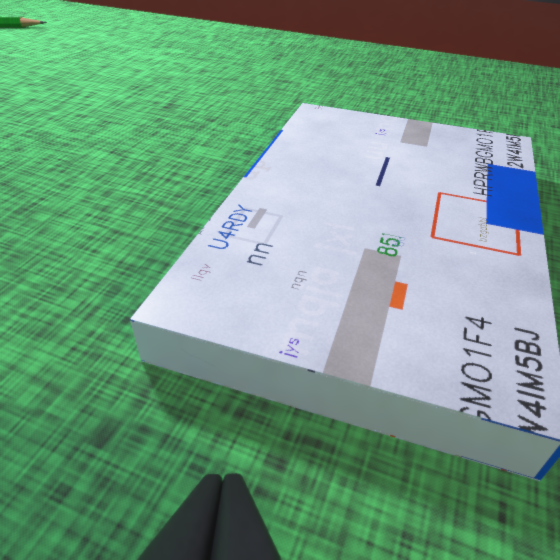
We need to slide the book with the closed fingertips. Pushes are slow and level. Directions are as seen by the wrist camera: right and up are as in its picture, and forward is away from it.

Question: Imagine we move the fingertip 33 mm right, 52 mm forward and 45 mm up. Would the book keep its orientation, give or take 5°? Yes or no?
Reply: Yes

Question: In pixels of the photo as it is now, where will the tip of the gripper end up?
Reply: (325, 317)

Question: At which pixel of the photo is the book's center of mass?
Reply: (378, 224)

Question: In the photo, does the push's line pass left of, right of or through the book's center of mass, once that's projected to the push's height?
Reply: Through it

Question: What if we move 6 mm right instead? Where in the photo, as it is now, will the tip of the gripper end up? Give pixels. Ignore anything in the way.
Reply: (246, 495)

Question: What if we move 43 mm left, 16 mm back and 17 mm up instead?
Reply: (38, 457)
